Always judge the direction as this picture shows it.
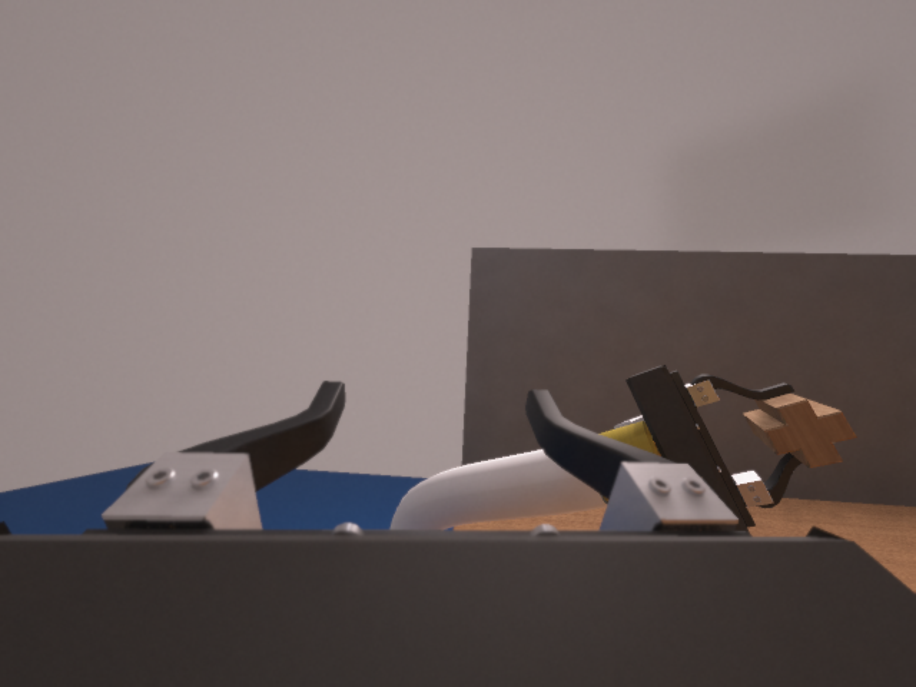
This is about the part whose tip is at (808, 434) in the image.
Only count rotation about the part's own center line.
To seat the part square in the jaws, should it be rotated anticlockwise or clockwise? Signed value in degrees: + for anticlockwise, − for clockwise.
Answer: 0
